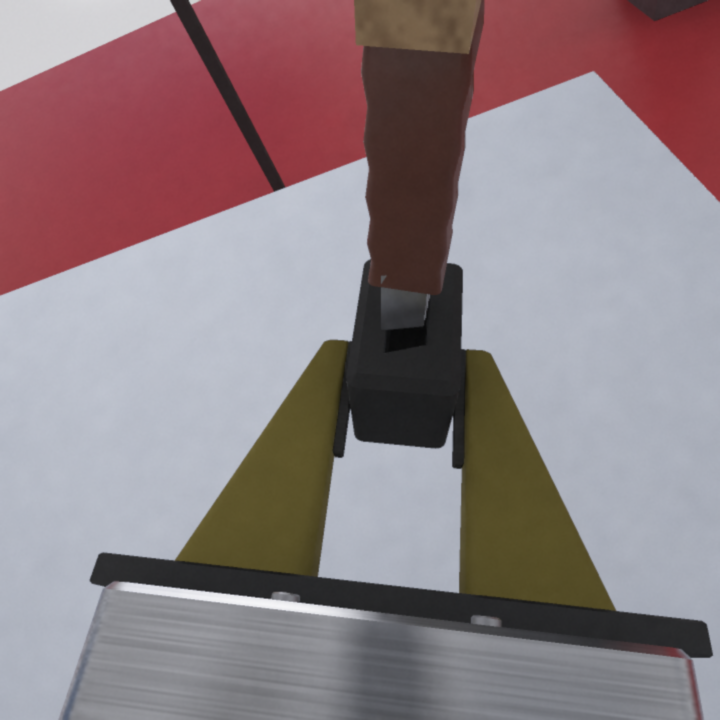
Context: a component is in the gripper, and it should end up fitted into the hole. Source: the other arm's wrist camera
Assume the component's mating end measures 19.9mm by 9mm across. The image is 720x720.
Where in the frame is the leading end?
(408, 301)
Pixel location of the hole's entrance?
(408, 317)
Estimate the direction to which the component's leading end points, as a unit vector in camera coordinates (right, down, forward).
[0.03, 0.57, 0.82]
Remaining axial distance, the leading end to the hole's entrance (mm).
3.7 mm
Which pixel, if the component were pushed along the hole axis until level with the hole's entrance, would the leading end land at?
(408, 311)
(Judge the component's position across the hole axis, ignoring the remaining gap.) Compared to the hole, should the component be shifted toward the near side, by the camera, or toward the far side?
Toward the near side, 1.9 mm.
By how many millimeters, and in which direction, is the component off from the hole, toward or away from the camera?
1.9 mm away from the camera
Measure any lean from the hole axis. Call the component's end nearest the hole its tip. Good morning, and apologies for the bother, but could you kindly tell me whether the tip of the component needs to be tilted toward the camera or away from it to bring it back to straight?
Away
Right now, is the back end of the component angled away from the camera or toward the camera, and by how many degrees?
Away from the camera, 4 degrees
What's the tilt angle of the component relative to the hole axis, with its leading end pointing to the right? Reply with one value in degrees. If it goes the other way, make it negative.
0
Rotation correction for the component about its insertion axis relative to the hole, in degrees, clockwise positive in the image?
-6
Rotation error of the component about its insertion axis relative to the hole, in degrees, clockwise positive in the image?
+6
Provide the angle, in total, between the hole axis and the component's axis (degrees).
4°
